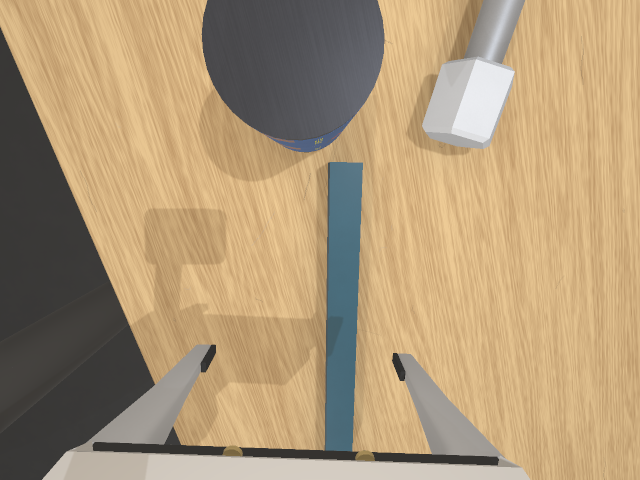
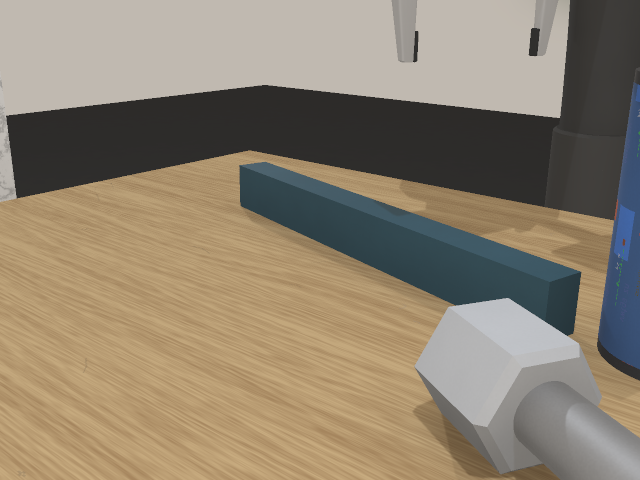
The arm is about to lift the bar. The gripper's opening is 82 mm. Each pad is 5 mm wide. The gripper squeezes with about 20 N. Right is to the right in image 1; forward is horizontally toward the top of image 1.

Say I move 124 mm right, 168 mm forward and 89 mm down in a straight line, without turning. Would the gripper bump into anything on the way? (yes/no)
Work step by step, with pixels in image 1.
Path of the gripper's tip: (304, 352) to (504, 28)
Height above the table: 119 mm to 29 mm
After 118 mm, a finger hits the can at (325, 132).
Answer: yes
